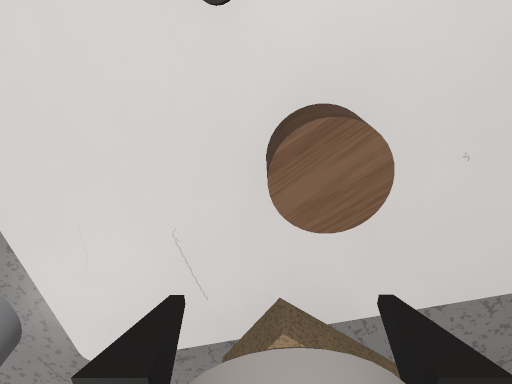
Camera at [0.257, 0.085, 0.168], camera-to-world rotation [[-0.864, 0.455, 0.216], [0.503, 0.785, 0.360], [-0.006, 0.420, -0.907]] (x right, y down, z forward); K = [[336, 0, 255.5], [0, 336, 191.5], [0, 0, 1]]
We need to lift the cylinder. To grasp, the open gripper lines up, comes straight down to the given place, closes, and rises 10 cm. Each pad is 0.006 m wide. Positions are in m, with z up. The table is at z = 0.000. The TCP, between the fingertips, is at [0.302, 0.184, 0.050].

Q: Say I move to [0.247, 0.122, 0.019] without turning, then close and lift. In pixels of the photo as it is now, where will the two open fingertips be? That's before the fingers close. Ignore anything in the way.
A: [218, 107] and [420, 105]

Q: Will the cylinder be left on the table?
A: Yes

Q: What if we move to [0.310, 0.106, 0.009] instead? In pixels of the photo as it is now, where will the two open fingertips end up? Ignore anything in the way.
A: [95, 139] and [276, 138]
